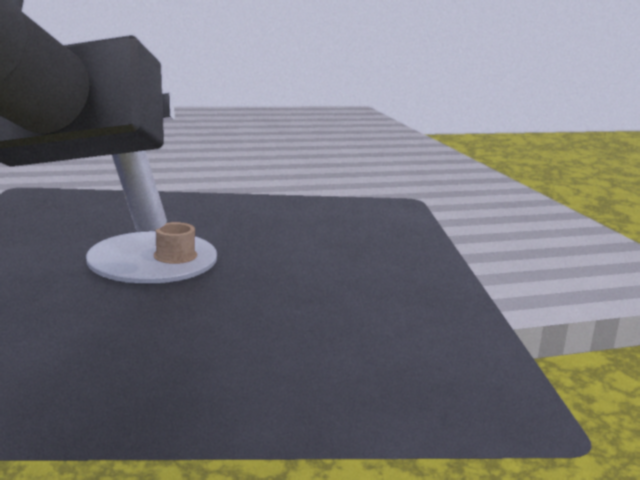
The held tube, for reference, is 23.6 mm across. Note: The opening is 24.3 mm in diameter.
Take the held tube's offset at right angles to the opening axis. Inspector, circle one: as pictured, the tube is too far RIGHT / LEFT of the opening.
Left
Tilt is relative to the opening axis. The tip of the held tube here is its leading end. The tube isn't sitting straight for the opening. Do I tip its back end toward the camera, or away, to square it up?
Away
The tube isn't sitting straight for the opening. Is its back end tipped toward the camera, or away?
Toward
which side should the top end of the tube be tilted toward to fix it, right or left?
right
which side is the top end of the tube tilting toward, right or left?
left
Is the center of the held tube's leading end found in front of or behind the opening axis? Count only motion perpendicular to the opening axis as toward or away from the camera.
in front
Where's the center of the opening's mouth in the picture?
(175, 228)
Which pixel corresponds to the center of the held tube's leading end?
(151, 224)
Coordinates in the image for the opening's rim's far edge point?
(174, 223)
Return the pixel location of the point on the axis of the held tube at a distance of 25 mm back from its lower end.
(141, 194)
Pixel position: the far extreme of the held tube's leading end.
(150, 217)
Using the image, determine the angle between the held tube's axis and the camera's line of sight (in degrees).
65
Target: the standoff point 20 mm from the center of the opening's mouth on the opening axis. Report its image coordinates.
(174, 204)
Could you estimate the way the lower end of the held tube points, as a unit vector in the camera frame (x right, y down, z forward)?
[0.16, 0.86, 0.49]
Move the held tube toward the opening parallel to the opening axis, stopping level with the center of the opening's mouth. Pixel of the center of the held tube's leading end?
(151, 241)
